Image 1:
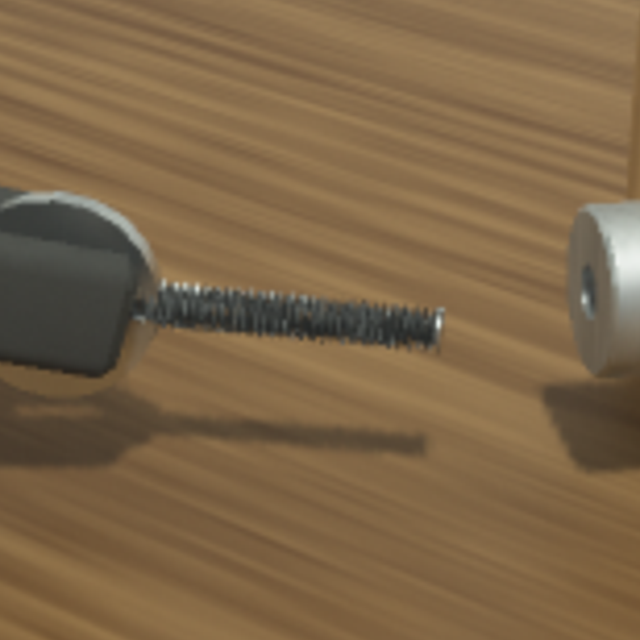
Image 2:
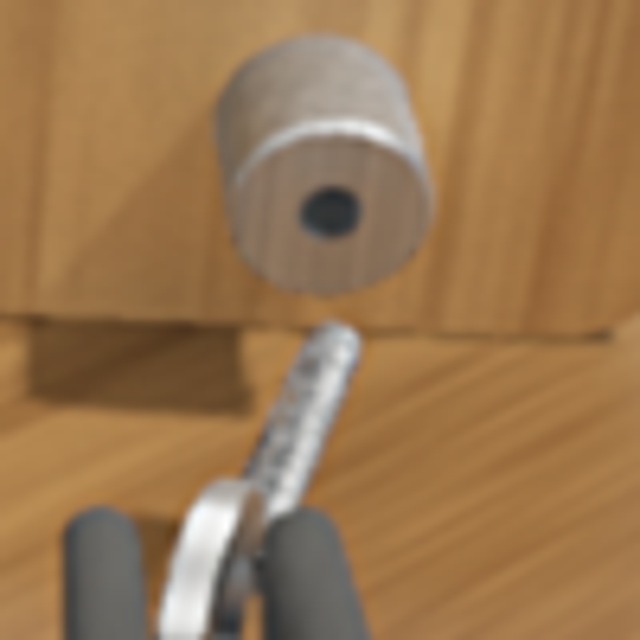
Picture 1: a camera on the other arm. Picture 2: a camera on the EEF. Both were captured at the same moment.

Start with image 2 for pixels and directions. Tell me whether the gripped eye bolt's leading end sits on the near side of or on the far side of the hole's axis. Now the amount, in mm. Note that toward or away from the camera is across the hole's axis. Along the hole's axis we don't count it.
2.6 mm to the far side
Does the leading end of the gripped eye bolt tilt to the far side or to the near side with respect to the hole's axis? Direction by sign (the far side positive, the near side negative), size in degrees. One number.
+6.7
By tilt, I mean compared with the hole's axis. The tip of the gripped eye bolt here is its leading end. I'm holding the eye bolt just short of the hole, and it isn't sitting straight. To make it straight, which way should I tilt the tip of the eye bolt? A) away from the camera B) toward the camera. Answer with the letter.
B
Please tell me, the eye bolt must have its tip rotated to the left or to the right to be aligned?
To the left.
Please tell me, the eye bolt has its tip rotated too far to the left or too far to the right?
Too far to the right.
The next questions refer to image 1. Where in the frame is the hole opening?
[589, 292]
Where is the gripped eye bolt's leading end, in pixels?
[442, 331]
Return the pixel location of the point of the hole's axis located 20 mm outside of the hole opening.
[347, 308]
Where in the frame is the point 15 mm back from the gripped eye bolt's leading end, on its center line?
[258, 313]
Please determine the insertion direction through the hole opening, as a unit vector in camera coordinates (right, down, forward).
[0.96, -0.05, 0.27]
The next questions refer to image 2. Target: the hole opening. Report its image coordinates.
[330, 213]
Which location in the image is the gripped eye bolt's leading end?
[333, 347]
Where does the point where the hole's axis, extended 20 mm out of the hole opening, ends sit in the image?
[364, 383]
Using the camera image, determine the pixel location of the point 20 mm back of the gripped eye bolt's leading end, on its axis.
[257, 518]
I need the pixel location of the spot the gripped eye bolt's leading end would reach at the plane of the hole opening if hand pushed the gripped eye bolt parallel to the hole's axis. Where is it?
[315, 248]
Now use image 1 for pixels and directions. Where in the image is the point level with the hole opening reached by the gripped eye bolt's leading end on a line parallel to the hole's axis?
[584, 320]
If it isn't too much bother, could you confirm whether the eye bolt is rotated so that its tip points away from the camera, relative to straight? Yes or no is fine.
No
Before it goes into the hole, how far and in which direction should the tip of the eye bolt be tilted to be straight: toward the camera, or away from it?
17.0° away from the camera
